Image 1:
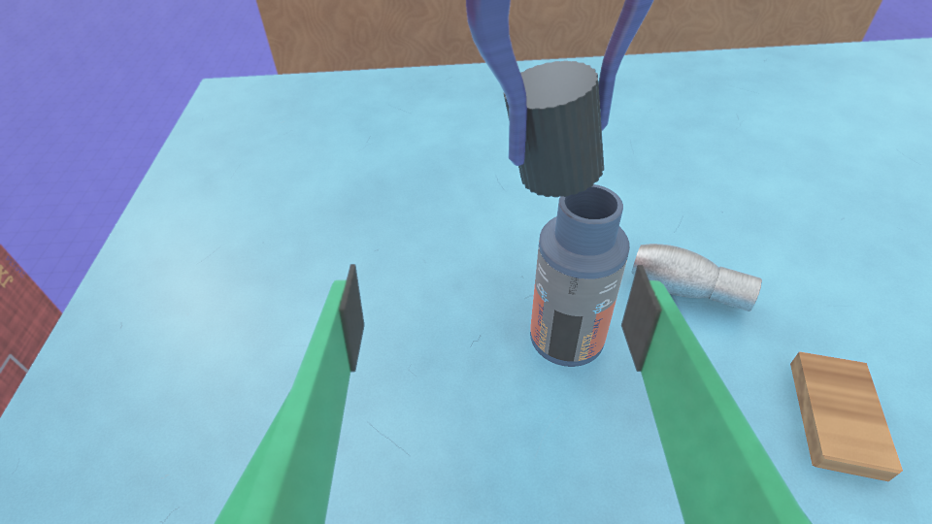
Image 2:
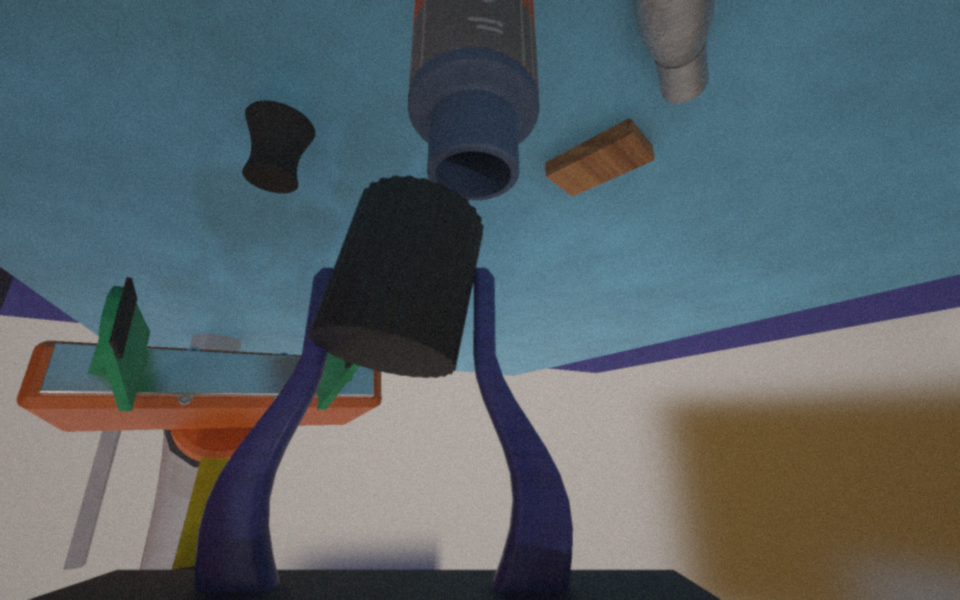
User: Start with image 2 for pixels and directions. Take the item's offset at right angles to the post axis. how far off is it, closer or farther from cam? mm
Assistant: closer, 4.1 mm

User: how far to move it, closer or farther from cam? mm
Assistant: farther, 4.1 mm

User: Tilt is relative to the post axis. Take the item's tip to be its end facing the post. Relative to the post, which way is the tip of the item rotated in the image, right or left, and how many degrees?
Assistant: Right, 10 degrees

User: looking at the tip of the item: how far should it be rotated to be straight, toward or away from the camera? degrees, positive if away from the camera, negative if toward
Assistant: -6°

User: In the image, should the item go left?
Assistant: No

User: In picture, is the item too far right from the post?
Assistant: No
